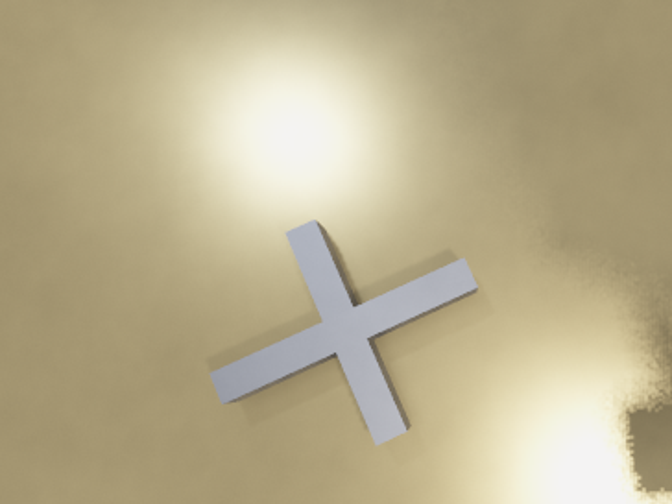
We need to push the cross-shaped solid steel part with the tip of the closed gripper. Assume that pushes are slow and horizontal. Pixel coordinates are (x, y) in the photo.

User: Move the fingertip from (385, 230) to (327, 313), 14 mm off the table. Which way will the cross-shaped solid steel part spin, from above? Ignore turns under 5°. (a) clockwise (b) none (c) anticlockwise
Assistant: c
